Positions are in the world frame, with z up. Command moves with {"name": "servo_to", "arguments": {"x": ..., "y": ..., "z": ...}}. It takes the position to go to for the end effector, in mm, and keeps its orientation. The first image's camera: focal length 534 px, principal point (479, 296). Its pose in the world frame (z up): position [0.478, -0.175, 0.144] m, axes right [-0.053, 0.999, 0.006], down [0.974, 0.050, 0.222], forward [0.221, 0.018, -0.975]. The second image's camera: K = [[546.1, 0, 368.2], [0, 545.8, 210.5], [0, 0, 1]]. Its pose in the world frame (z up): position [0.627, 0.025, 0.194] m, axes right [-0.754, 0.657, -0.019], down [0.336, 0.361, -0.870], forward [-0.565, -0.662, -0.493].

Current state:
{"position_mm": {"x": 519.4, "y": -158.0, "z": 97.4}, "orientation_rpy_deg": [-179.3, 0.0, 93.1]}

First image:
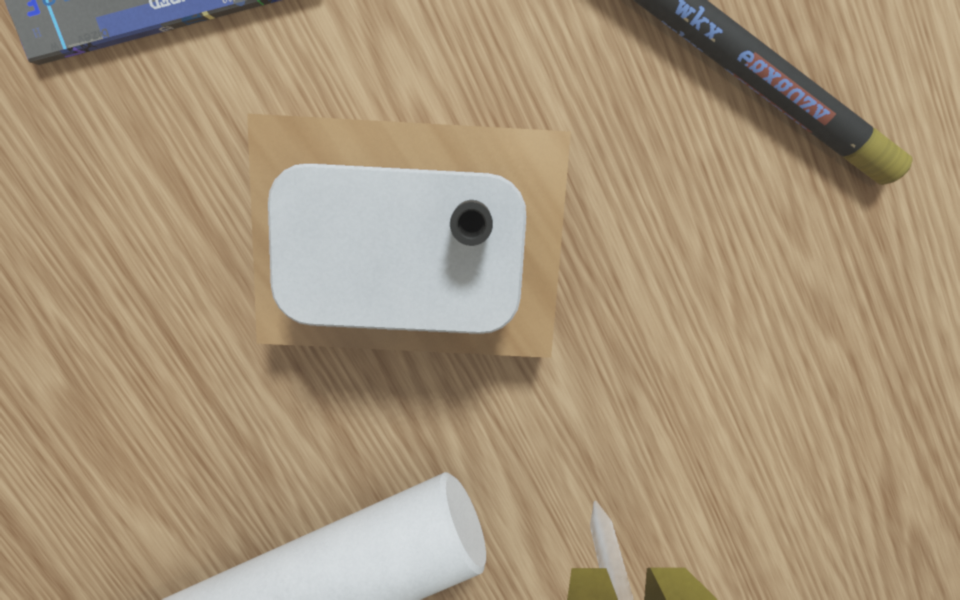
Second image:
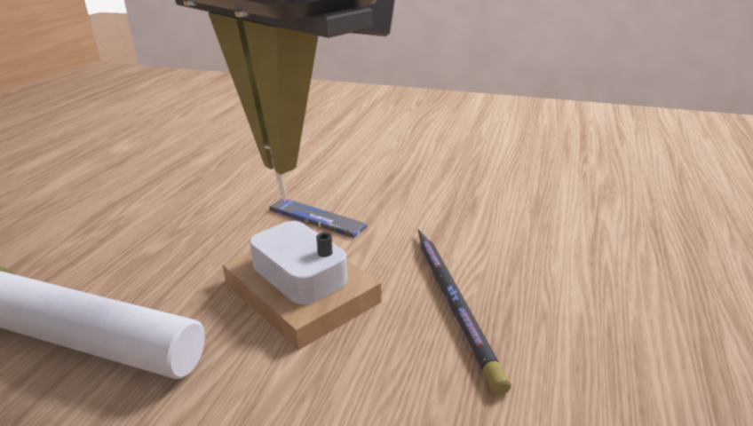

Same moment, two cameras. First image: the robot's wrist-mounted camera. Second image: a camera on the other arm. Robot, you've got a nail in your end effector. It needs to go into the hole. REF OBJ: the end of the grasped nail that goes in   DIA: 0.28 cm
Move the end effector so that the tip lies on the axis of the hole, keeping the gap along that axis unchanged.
{"name": "servo_to", "arguments": {"x": 487.6, "y": -176.2, "z": 97.4}}
